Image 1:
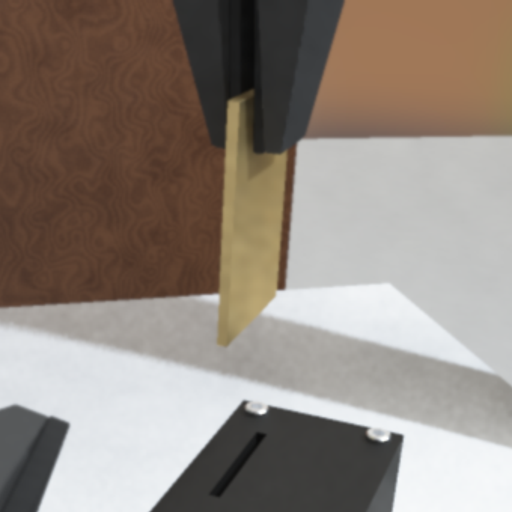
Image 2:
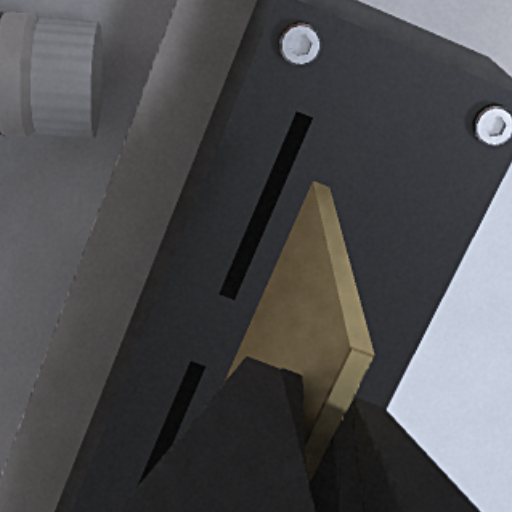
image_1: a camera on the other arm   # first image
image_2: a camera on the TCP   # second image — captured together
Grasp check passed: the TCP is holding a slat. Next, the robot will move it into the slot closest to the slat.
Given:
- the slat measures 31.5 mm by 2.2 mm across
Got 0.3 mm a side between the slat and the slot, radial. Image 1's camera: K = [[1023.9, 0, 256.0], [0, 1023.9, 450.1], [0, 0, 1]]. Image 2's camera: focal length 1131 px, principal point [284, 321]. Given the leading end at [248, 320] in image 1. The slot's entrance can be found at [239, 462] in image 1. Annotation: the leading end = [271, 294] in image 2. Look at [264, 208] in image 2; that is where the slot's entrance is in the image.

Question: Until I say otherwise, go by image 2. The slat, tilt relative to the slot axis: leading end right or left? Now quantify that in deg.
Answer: 0.0°
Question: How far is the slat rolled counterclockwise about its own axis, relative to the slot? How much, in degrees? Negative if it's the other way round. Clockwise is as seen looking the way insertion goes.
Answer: 0.0
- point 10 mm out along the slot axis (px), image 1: [241, 425]
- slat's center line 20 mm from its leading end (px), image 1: [253, 229]
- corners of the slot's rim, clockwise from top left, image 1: [256, 431], [267, 434], [219, 497], [208, 494]
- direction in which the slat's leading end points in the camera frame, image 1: [-0.06, 0.87, 0.49]
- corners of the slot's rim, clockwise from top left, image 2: [296, 110], [313, 117], [234, 300], [218, 294]
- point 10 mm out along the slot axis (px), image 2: [266, 229]
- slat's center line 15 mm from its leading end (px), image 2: [275, 344]
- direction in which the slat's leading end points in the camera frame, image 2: [-0.04, -0.40, 0.92]
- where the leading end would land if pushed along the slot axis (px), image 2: [264, 208]
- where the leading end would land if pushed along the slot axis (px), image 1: [239, 462]
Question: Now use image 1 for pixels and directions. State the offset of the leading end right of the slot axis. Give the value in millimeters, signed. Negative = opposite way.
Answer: 0.0
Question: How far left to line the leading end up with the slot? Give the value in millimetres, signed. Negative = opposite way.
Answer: 0.0
